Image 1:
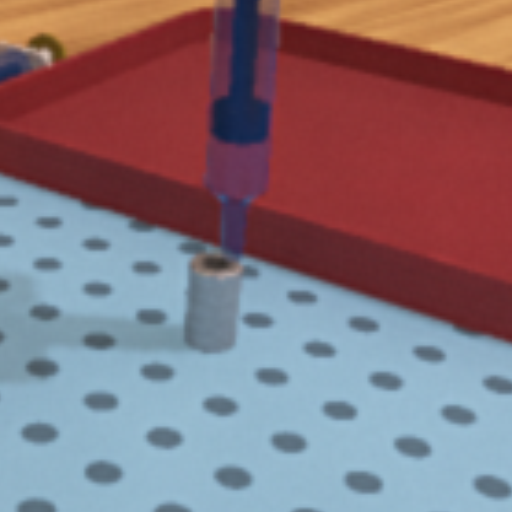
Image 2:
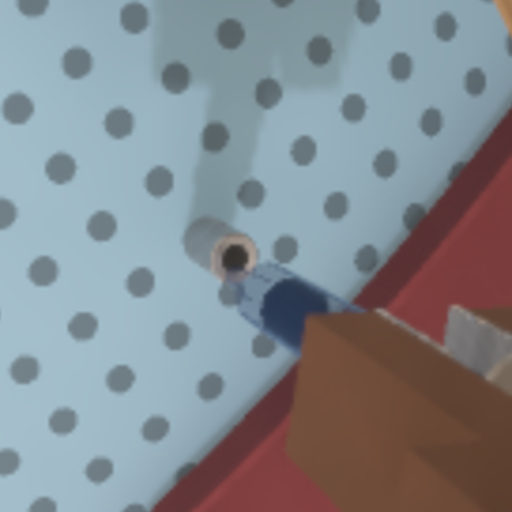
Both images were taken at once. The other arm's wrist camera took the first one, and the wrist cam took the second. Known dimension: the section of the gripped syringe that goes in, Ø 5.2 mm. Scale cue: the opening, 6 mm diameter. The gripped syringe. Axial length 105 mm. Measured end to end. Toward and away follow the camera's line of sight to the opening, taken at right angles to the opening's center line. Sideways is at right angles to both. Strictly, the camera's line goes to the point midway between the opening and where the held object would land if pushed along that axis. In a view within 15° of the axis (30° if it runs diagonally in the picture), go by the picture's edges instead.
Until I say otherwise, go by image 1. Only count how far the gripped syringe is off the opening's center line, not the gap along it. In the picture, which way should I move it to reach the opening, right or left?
left

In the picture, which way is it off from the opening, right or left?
right

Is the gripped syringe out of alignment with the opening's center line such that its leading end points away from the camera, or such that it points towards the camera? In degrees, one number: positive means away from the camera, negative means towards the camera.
0
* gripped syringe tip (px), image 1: (231, 256)
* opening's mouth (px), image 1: (215, 263)
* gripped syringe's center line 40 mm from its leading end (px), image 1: (243, 62)
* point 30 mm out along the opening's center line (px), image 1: (227, 119)
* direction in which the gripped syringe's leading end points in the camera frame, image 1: [-0.02, 0.96, 0.28]
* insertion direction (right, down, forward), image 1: [-0.04, 0.96, 0.28]
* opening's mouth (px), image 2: (235, 258)
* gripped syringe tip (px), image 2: (234, 275)
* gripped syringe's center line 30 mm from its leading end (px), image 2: (298, 314)
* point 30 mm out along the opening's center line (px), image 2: (298, 298)
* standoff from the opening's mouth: 1.6 mm
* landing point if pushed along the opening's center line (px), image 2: (231, 273)
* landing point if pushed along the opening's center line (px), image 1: (231, 263)
